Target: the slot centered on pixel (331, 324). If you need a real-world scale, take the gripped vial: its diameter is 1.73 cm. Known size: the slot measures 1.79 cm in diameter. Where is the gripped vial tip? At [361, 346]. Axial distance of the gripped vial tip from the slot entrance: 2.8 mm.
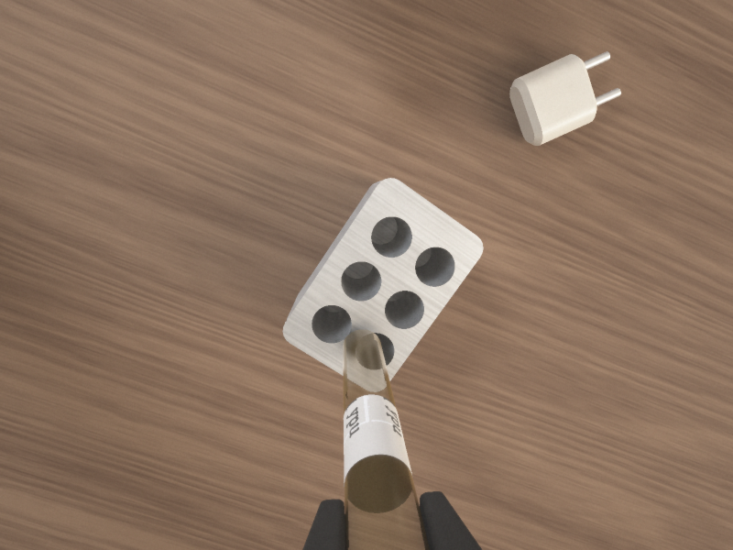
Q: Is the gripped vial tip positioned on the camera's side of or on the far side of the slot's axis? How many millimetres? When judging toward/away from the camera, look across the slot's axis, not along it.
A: far side, 10.0 mm
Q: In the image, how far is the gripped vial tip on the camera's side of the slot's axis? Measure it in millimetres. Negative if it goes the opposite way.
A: -10.0
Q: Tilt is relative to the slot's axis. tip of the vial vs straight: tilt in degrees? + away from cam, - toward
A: -3°
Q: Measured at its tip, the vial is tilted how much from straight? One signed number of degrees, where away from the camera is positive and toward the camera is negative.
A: -3°
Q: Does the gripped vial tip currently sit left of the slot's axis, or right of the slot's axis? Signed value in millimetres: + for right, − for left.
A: +13.2
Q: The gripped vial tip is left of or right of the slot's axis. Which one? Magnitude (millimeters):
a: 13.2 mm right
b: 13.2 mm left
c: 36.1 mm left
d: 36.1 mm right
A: a
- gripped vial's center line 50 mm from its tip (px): [369, 407]
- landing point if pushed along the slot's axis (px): [361, 344]
